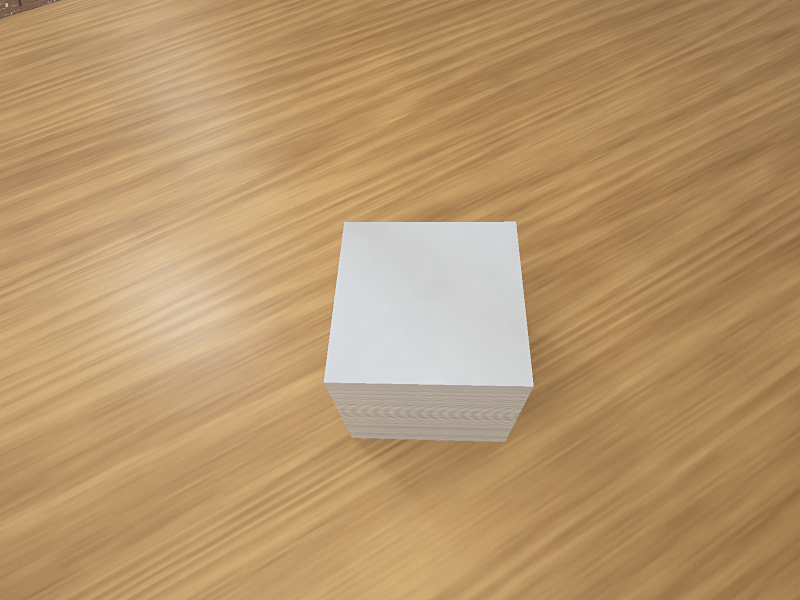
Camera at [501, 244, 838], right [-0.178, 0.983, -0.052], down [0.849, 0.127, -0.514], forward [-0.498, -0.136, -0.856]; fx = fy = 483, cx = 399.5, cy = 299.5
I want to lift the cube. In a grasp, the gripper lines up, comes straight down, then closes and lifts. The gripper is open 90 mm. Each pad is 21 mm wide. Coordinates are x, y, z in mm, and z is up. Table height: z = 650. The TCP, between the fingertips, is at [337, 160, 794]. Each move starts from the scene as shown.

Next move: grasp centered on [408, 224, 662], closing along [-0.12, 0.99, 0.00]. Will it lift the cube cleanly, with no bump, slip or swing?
Yes.

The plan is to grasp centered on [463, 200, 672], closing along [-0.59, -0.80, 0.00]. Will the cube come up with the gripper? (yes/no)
no

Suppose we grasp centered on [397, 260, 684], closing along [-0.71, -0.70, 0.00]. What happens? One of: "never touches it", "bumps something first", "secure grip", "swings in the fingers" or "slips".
slips

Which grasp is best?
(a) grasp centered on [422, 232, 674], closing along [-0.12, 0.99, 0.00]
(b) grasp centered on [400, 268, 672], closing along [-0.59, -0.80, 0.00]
(a)

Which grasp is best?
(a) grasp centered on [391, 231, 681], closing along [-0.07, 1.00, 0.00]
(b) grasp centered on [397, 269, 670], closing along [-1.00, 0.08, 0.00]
(a)

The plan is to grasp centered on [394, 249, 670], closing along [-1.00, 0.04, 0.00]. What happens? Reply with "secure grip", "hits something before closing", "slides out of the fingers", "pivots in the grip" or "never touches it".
hits something before closing

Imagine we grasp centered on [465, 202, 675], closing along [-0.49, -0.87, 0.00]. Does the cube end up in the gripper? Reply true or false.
false

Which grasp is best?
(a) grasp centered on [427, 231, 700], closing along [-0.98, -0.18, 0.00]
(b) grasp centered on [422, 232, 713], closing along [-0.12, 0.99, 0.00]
(a)

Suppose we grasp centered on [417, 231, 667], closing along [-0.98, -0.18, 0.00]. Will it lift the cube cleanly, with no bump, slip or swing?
Yes

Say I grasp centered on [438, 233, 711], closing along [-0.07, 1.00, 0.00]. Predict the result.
The fingers miss it, and close on air.

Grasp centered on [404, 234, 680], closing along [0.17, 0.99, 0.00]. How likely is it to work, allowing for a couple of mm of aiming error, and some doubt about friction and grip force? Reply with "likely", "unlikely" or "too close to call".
likely
